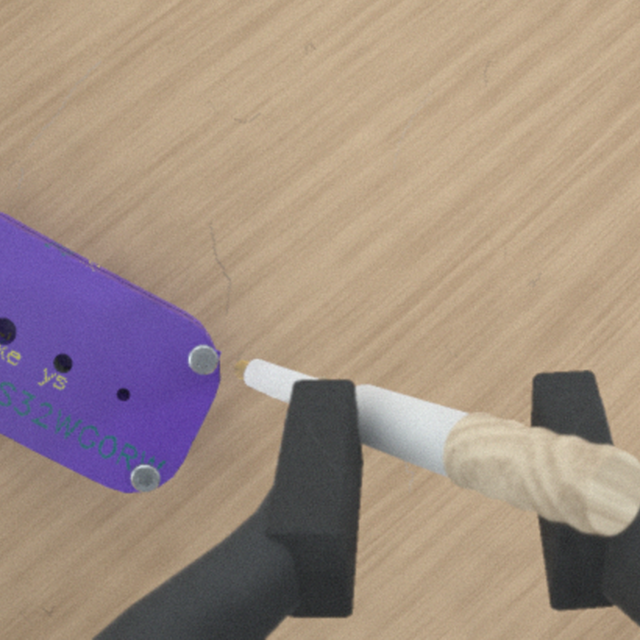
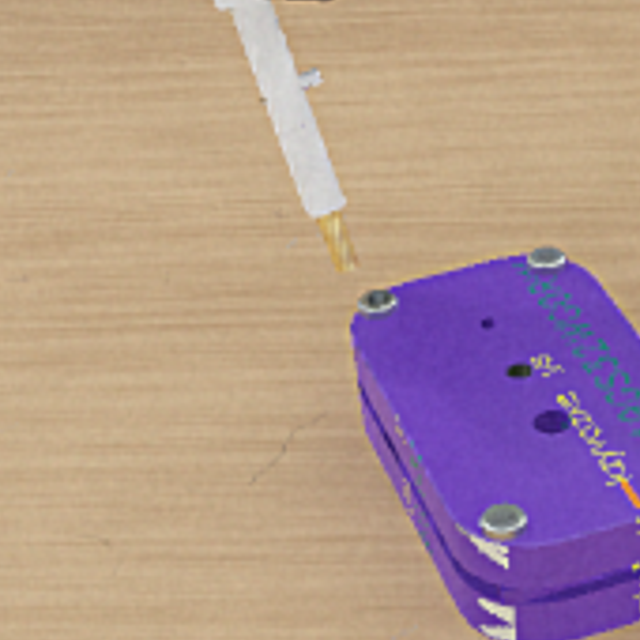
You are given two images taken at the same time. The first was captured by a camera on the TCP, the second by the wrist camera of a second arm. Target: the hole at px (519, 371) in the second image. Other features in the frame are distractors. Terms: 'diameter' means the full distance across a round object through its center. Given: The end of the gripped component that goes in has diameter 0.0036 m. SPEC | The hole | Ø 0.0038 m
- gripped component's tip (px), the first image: [242, 369]
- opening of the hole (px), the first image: [62, 363]
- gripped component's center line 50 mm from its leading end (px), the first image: [395, 424]
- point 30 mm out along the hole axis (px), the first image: [43, 392]
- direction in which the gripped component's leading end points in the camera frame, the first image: [-0.62, 0.01, 0.78]
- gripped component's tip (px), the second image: [348, 268]
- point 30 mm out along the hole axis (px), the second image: [502, 181]
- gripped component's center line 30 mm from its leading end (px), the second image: [276, 76]
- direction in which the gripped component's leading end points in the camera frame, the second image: [0.32, 0.89, 0.33]
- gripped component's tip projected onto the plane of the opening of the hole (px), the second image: [351, 288]
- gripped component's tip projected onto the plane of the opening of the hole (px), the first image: [240, 366]
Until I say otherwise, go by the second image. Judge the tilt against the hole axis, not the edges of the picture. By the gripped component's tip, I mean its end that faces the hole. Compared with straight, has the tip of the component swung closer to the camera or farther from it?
closer
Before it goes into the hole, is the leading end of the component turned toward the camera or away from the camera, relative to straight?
toward
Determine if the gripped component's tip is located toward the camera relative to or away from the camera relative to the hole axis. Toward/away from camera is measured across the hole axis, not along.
away
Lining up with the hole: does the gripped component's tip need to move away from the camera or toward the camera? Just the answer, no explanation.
toward
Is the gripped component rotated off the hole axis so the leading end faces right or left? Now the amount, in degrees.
right, 13 degrees
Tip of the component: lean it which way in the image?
Left
